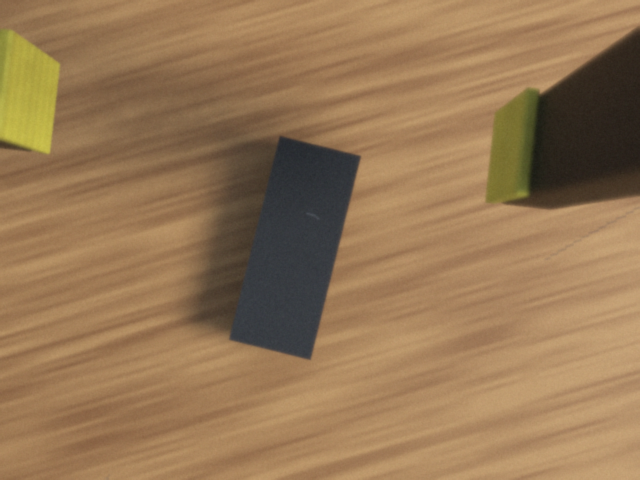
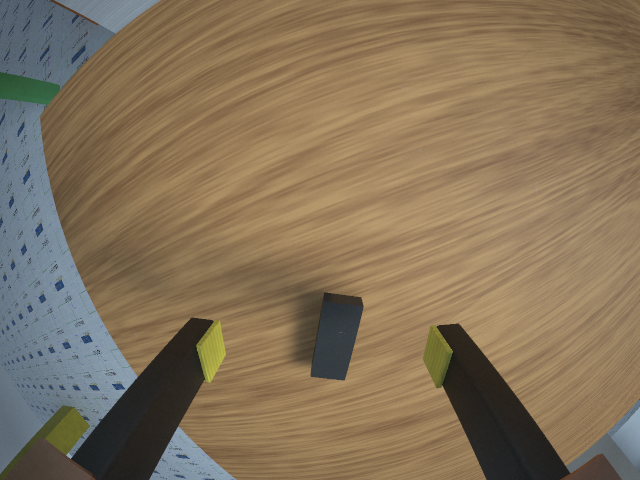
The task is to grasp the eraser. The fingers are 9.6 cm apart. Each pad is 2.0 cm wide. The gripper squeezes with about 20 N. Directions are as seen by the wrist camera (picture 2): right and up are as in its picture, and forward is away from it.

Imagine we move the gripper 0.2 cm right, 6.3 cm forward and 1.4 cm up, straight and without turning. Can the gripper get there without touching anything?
No

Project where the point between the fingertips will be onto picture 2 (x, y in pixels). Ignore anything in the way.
(326, 288)
